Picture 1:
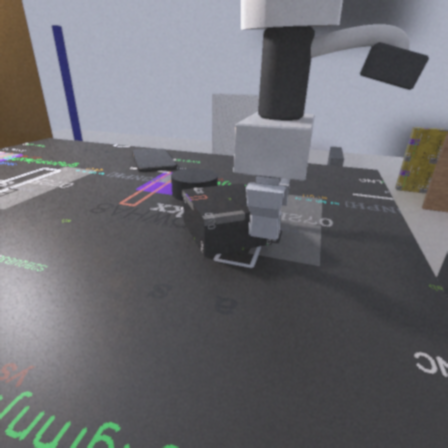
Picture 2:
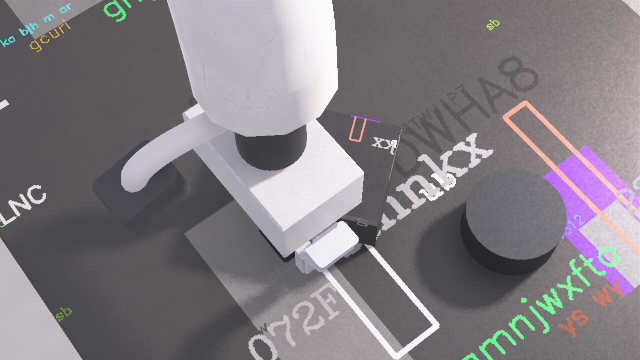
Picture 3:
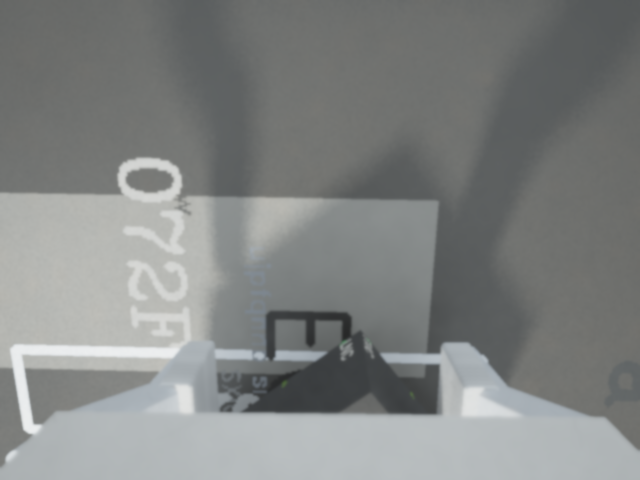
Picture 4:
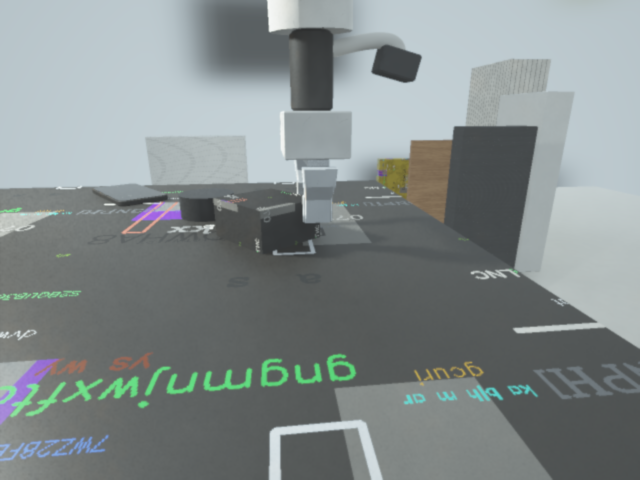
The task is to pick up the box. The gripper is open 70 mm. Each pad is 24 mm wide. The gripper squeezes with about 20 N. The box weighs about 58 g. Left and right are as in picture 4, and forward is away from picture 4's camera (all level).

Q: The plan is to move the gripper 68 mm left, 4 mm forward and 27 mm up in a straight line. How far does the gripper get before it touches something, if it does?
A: About 10 mm
